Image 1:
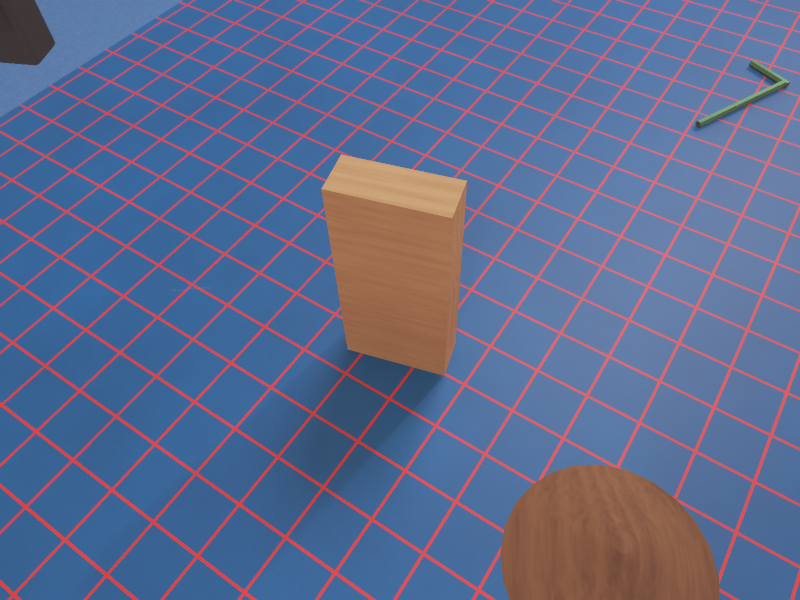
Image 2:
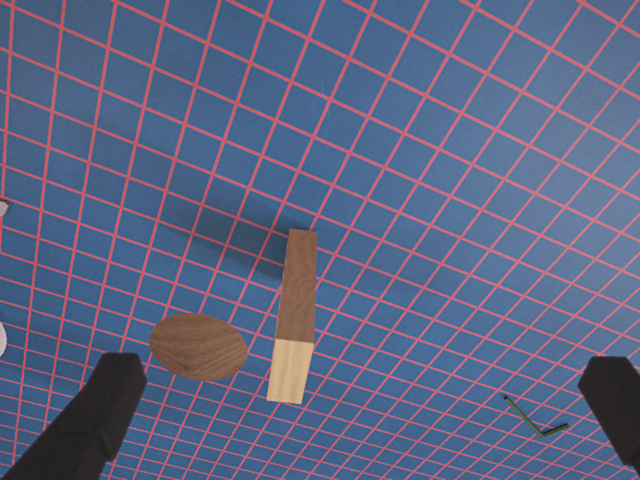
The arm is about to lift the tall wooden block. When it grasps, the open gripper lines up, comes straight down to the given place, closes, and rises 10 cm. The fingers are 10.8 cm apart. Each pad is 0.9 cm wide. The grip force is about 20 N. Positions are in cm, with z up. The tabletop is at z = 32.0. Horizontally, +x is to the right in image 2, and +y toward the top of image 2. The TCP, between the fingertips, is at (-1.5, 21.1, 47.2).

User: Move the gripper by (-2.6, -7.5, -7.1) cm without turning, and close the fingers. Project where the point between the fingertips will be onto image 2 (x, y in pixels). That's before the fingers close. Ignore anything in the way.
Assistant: (288, 356)

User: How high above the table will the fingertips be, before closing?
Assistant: 8.0 cm

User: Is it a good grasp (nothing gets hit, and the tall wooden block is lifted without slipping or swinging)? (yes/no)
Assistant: yes
